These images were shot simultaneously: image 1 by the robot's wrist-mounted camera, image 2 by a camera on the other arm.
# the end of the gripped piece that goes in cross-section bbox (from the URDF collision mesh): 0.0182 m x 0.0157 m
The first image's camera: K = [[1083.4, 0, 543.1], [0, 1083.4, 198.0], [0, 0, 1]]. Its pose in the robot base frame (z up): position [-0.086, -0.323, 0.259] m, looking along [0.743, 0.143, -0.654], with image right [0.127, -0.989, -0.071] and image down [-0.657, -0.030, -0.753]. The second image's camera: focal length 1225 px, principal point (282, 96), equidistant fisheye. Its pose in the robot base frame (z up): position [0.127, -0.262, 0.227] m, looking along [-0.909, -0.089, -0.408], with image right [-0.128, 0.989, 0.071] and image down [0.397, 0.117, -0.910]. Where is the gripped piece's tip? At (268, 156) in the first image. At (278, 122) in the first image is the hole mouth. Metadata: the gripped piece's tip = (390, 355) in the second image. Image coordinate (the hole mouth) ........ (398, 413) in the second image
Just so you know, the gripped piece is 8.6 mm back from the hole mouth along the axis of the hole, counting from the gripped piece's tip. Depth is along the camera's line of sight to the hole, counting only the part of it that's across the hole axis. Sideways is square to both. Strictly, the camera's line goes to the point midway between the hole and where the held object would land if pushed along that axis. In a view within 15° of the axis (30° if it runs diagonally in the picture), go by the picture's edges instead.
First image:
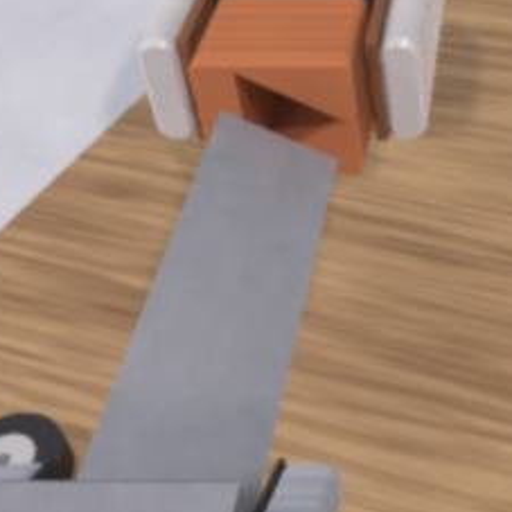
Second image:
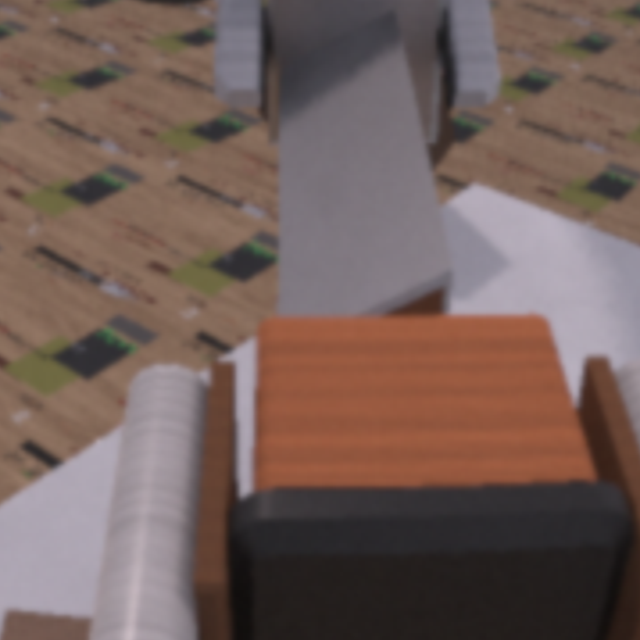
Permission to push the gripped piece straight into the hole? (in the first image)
Yes. It's lined up and straight, so push it straight in.

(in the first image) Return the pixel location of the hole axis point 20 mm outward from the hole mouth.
(252, 205)

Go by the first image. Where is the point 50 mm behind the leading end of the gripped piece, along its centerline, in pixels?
(184, 424)

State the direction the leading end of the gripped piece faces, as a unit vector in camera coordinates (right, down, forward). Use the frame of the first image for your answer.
[0.00, -0.64, 0.77]

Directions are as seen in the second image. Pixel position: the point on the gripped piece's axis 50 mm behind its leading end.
(361, 118)

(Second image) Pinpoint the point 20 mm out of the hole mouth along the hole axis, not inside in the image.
(382, 286)

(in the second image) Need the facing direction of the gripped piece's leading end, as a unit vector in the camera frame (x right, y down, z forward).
[0.00, 0.42, -0.91]

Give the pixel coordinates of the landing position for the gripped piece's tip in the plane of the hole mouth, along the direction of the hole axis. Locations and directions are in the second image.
(398, 414)

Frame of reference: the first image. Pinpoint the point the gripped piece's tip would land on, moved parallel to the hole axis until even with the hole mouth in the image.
(279, 123)

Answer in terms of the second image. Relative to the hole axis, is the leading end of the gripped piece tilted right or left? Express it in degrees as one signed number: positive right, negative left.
0

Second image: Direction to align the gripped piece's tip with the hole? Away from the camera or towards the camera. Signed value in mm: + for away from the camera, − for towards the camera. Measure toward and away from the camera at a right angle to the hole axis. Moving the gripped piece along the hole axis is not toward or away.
-0.1
